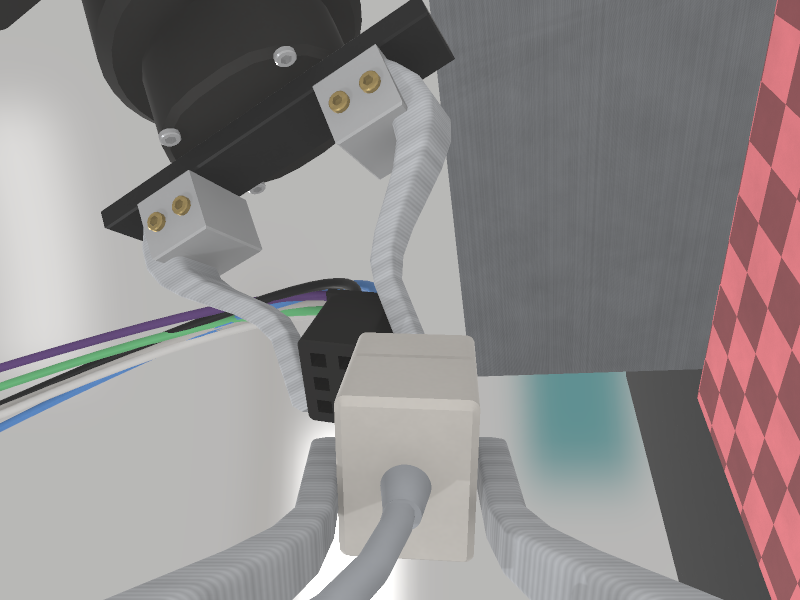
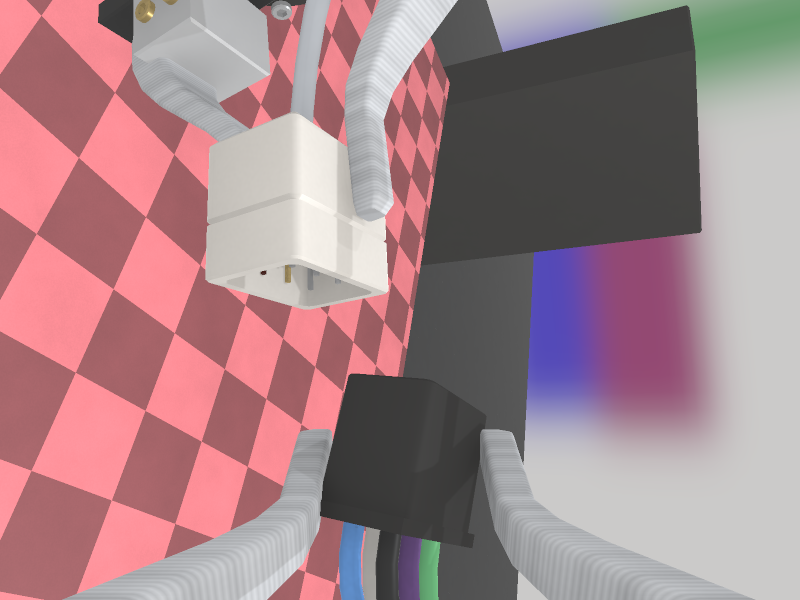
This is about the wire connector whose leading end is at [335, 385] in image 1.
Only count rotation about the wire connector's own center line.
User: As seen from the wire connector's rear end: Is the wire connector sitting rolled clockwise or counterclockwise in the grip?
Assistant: counterclockwise
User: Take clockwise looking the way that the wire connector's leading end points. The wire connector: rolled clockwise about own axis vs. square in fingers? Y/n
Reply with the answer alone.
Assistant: no
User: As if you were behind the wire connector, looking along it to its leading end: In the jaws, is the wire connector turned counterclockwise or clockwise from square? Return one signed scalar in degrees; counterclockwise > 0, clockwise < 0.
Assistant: 29.8
